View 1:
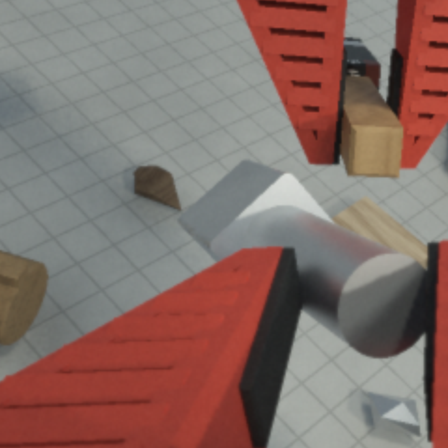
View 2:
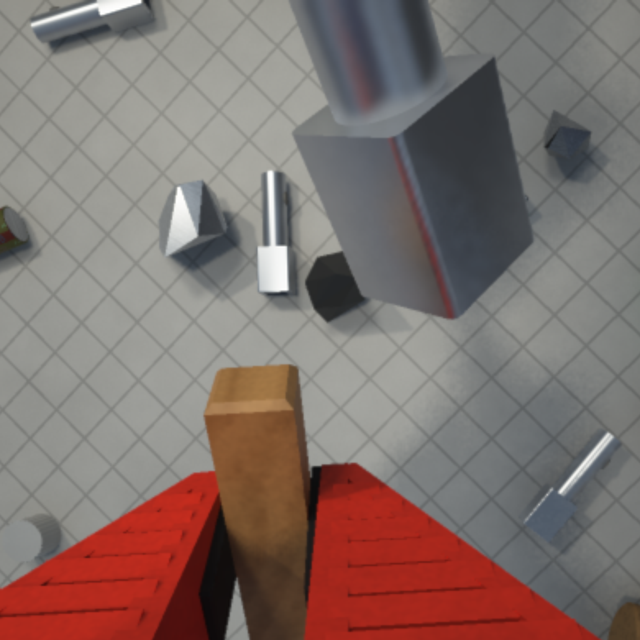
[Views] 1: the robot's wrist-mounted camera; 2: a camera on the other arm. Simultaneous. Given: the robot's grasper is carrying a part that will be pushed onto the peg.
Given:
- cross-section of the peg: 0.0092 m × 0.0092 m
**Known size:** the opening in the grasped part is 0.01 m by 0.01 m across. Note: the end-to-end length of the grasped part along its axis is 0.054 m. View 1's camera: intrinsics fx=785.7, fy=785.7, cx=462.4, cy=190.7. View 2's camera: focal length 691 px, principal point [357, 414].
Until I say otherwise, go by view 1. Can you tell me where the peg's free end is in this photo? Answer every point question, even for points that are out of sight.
[376, 153]
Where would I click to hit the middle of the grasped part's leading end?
[242, 220]
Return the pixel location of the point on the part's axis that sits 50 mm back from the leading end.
[372, 296]
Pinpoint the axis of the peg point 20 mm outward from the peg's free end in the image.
[392, 187]
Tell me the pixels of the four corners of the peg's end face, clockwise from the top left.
[356, 131], [399, 133], [395, 174], [353, 172]
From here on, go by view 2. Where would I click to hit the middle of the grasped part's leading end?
[445, 269]
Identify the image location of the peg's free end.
[252, 382]
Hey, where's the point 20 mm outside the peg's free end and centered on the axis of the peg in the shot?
[222, 193]
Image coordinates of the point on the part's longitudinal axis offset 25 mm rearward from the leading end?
[372, 43]
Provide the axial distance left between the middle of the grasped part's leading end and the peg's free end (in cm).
0.74 cm
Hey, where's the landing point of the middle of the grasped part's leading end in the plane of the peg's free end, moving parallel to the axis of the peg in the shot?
[445, 328]
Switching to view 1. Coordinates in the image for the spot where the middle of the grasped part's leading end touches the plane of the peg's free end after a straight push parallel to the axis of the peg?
[243, 206]
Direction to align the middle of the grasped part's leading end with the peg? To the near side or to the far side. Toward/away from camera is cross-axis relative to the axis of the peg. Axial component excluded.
Near side
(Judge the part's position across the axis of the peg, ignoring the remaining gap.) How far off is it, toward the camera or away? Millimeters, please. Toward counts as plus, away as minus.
-6.1 mm
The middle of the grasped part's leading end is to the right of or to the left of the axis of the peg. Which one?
Left
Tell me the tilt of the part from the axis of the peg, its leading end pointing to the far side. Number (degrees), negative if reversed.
6
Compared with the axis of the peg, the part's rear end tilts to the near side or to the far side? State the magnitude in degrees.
Near side, 6°
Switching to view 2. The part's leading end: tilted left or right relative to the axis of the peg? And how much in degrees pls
Right, 18°
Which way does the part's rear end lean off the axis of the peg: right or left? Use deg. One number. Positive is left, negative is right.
18
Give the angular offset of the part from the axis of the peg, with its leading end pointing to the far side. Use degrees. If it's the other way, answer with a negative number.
10
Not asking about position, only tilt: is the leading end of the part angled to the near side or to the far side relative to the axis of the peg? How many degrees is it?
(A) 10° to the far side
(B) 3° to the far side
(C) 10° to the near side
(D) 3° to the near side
A
